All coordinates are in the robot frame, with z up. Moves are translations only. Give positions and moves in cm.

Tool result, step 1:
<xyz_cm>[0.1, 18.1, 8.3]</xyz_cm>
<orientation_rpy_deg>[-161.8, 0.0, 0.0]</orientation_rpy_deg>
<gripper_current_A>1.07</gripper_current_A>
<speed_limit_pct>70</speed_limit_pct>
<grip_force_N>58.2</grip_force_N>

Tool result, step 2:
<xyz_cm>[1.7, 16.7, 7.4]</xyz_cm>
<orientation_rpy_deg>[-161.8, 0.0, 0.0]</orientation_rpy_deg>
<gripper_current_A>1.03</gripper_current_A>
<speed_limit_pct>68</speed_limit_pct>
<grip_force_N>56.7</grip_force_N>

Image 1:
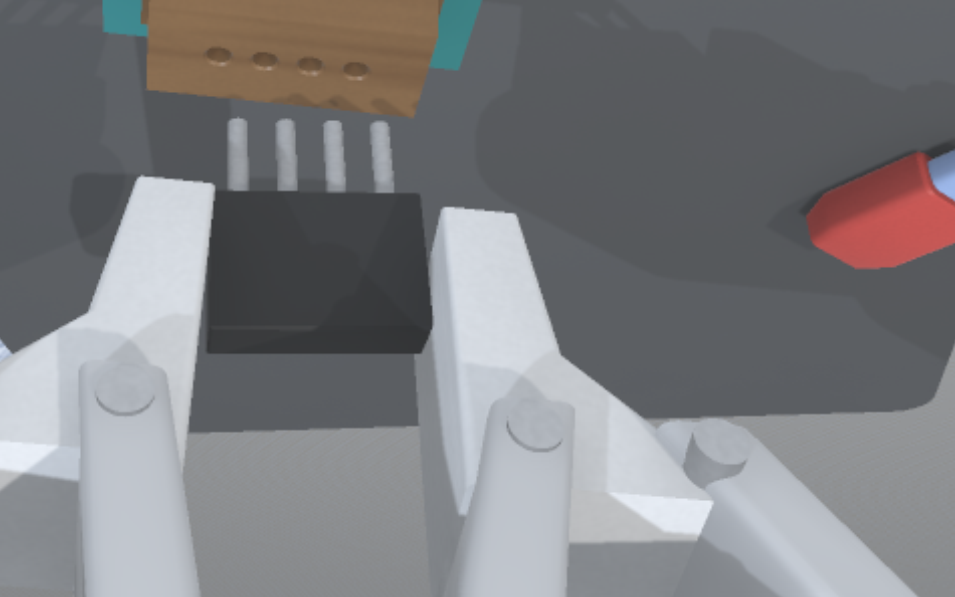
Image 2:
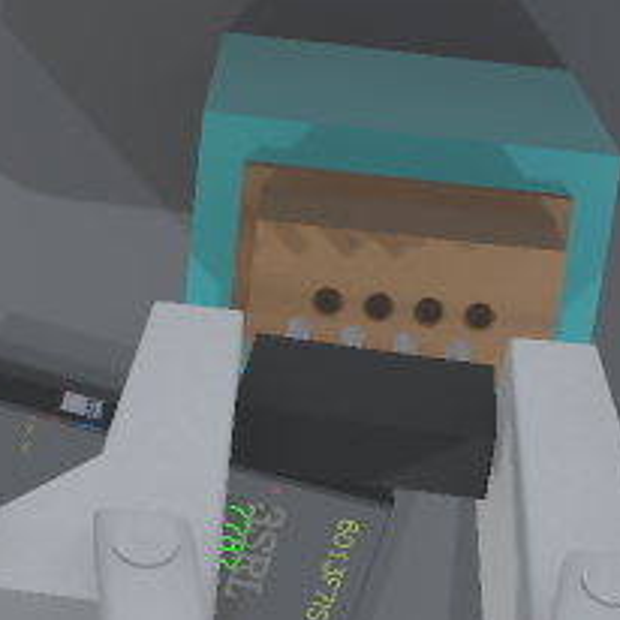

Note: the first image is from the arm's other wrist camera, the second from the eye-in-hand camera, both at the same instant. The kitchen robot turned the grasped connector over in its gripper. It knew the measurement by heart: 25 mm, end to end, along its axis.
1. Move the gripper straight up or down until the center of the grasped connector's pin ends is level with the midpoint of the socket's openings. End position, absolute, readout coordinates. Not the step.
[1.7, 16.7, 6.6]
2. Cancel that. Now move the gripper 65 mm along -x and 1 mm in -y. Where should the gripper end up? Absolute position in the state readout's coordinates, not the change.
[-4.8, 16.6, 7.4]
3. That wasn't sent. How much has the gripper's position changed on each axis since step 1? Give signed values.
[1.6, -1.4, -0.9]
